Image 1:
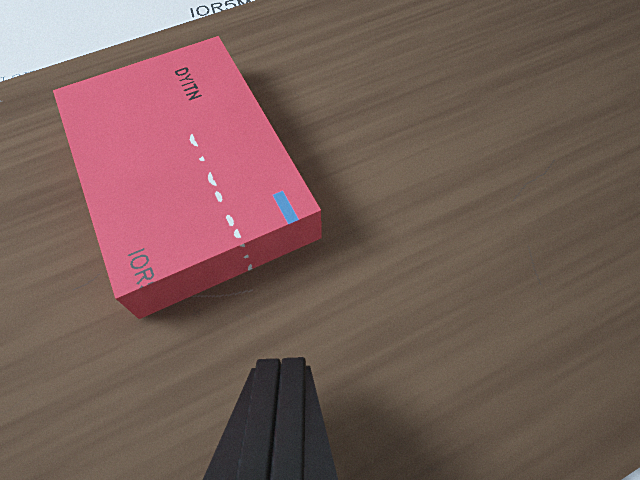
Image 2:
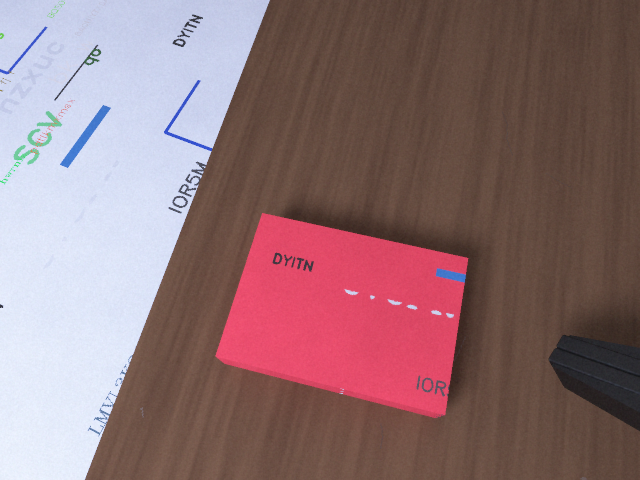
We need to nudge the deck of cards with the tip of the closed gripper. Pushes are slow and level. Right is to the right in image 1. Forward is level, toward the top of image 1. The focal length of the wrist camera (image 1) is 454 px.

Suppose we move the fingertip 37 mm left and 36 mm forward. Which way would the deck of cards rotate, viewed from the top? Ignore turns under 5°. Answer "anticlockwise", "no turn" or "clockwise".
clockwise

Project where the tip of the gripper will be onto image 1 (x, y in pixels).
(162, 259)

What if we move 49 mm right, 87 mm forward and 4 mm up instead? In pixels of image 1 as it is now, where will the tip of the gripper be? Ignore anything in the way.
(437, 115)

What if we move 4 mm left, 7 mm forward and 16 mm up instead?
(263, 343)
